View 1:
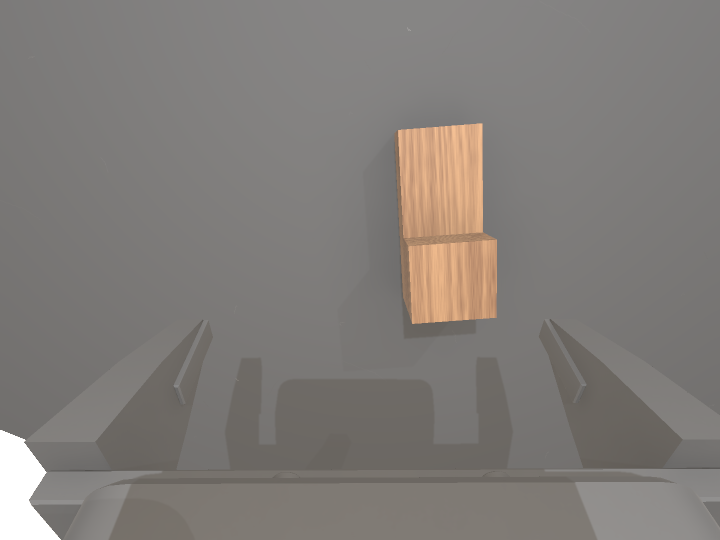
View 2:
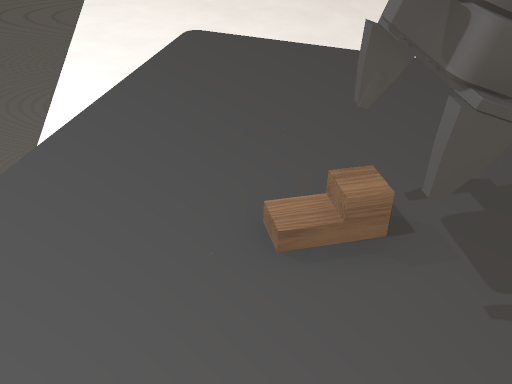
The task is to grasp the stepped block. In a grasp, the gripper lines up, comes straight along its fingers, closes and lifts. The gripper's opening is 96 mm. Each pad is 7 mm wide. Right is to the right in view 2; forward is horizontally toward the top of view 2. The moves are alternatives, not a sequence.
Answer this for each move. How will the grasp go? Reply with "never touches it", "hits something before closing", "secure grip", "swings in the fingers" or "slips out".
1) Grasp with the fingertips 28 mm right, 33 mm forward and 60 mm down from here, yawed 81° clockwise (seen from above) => hits something before closing
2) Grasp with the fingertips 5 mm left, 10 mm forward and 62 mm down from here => secure grip
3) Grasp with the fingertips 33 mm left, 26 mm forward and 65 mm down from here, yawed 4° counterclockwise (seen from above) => secure grip
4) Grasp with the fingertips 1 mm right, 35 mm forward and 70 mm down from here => secure grip
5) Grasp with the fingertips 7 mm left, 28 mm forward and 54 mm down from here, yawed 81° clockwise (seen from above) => secure grip
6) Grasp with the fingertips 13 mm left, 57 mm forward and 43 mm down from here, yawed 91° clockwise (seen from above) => never touches it
